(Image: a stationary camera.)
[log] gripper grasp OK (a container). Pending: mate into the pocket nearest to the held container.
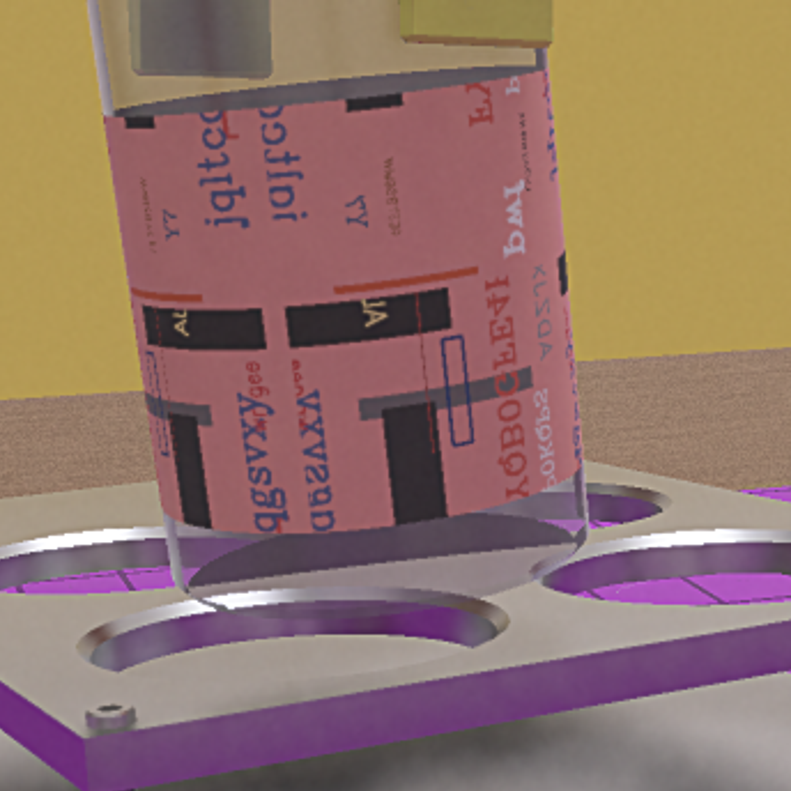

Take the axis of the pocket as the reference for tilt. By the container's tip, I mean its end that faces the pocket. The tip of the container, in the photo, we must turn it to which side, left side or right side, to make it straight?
left
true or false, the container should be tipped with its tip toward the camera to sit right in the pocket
true
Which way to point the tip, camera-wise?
Toward the camera.
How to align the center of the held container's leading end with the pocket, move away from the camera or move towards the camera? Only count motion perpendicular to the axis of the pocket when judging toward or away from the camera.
Away
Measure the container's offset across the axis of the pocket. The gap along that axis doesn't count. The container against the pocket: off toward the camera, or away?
toward the camera
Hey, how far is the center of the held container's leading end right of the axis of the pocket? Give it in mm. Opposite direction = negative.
13.9
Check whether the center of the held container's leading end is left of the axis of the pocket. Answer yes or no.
No
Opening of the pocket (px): (294, 629)
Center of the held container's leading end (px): (382, 562)
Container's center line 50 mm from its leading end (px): (341, 216)
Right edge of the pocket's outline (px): (496, 617)
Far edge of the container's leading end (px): (375, 517)
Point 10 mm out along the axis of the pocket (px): (290, 566)
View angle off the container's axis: 76°
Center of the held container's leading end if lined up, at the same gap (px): (288, 545)
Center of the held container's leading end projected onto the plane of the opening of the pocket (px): (388, 650)
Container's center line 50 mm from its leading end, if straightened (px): (361, 213)
